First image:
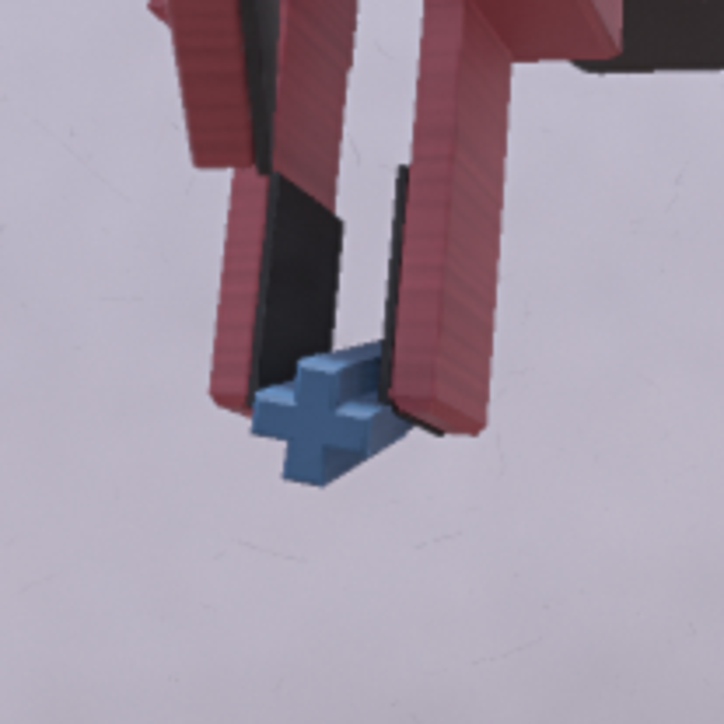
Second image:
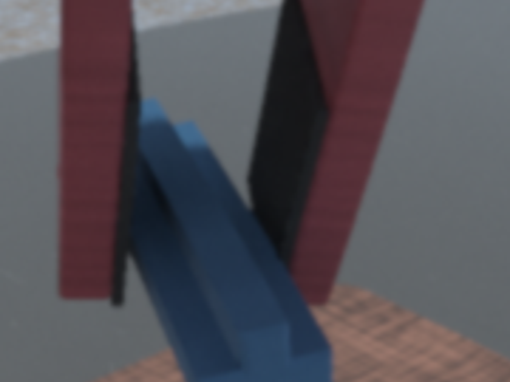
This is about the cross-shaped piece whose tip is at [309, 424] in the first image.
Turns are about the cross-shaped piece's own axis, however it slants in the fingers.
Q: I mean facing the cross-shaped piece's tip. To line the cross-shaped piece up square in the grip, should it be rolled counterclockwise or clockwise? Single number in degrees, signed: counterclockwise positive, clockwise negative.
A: 10

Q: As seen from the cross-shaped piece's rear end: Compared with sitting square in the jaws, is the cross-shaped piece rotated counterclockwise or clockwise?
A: Counterclockwise

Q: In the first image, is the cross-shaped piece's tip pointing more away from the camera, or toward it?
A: Toward

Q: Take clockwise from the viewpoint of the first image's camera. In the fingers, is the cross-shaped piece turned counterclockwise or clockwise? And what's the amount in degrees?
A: Clockwise, 10°

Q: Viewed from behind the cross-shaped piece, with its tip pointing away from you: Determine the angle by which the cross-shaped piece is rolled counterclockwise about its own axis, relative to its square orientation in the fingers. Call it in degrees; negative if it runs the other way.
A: 10
